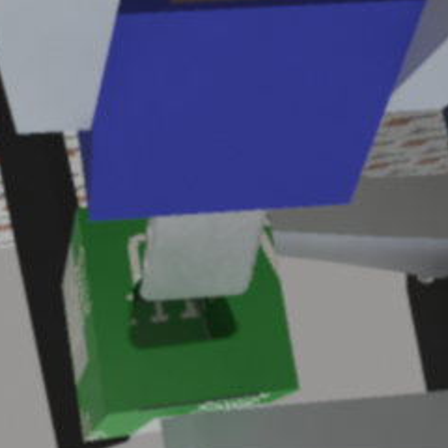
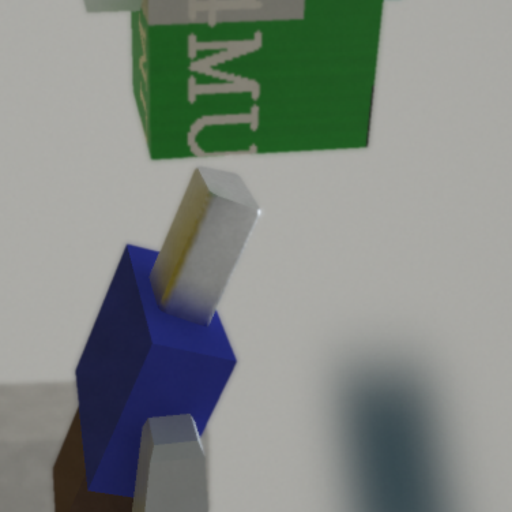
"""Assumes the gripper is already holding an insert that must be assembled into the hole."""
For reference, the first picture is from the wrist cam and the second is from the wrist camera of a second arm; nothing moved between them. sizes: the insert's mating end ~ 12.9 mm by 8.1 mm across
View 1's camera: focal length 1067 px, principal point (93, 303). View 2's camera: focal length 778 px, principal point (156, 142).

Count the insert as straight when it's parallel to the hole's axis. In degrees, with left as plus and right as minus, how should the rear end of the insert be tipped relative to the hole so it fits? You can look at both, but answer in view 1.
-2°
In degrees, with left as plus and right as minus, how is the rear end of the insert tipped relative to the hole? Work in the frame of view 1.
+2°
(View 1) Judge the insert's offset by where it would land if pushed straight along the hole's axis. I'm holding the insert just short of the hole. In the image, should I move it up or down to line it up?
down
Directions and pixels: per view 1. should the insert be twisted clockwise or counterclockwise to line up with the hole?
counterclockwise
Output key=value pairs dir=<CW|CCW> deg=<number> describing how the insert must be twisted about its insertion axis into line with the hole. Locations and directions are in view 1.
dir=CCW deg=3
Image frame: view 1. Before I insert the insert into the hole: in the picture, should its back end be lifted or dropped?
Dropped
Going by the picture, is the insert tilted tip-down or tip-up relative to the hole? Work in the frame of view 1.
tip-down
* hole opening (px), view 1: (180, 306)
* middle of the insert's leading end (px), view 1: (189, 271)
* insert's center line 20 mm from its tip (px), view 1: (210, 163)
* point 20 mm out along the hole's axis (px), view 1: (206, 272)
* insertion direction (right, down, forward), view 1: [-0.07, 0.19, 0.98]
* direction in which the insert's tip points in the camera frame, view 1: [-0.03, 0.54, 0.84]
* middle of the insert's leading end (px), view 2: (226, 185)
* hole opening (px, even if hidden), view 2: (245, 114)
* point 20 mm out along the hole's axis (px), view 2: (240, 238)
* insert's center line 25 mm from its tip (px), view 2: (165, 323)
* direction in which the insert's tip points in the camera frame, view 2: [0.35, -0.88, -0.31]
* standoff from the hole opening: 11 mm
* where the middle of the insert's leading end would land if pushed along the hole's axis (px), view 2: (228, 114)
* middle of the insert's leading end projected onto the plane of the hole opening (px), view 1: (176, 289)
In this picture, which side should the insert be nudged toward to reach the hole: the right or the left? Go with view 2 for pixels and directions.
It should be nudged toward the right.
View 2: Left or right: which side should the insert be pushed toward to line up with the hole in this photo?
right
